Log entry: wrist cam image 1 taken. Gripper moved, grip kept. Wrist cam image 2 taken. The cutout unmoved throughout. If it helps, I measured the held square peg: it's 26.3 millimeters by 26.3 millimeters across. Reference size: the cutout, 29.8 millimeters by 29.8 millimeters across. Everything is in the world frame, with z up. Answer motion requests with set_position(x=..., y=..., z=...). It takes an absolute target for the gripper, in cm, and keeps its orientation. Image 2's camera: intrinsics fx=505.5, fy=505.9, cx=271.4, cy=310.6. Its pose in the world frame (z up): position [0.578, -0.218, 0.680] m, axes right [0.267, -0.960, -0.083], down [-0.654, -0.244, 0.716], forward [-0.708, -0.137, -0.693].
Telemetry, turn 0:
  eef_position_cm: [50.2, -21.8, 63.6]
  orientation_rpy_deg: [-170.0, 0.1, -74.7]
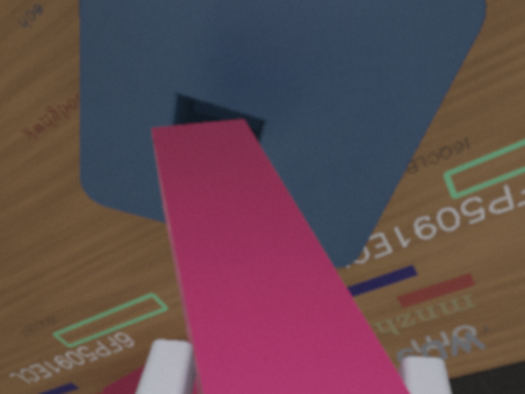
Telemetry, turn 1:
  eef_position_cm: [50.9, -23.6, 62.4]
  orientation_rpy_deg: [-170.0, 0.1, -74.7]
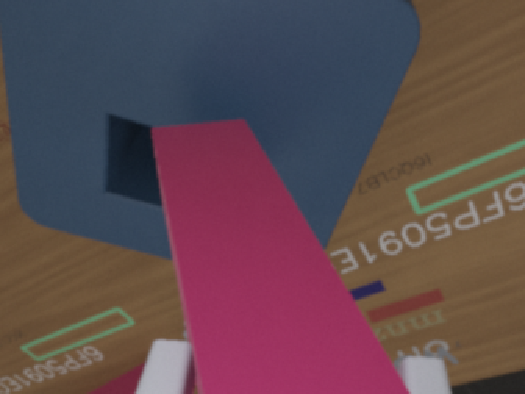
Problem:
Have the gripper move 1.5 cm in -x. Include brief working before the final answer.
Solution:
Now at [50.9, -23.6, 62.4]
Move by [-1.5, 0.0, 0.0]
x: 50.9 - 1.5 = 49.4
y: -23.6 + 0.0 = -23.6
z: 62.4 + 0.0 = 62.4
=> set_position(x=49.4, y=-23.6, z=62.4)
